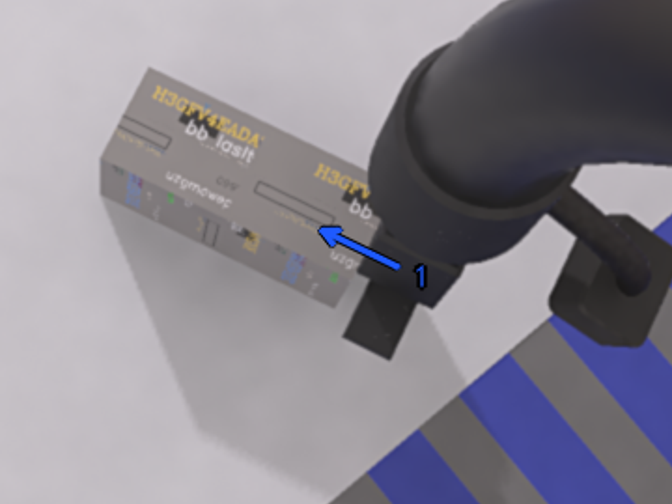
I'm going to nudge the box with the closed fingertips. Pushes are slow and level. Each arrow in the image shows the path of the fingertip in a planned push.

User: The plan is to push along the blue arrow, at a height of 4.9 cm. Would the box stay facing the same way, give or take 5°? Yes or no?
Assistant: Yes
